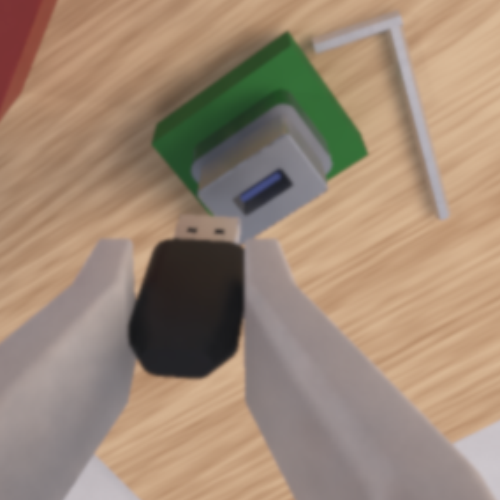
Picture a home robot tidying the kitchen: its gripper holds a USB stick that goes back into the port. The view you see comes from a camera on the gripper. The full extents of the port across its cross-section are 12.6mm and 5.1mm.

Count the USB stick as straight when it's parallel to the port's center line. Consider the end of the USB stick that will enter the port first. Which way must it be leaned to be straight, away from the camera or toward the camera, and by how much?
Away from the camera, 5.4°
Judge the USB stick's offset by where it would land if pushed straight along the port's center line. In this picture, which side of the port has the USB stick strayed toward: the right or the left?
It has strayed toward the left.
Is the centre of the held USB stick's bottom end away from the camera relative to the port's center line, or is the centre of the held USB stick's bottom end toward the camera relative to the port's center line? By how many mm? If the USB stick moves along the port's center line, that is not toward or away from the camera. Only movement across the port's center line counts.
away, 2 mm
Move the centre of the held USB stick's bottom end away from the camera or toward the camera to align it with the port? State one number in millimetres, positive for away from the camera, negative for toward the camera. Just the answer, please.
-2
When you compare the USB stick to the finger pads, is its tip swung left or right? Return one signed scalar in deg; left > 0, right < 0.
-6.2
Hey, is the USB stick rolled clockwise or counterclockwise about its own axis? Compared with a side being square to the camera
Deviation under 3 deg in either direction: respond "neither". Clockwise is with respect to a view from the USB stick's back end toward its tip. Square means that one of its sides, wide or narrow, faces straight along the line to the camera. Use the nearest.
counterclockwise
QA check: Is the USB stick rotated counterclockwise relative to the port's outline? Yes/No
No
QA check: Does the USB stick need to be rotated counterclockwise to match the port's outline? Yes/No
Yes
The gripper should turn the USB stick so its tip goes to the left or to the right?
So the tip goes to the left.
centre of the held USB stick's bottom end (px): [210, 224]
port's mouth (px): [262, 192]
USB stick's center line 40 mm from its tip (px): [177, 360]
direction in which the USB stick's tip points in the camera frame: [0.11, -0.52, 0.84]
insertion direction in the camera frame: [0.01, -0.44, 0.90]
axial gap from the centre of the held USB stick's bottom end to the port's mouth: 10 mm
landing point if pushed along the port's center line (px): [211, 202]
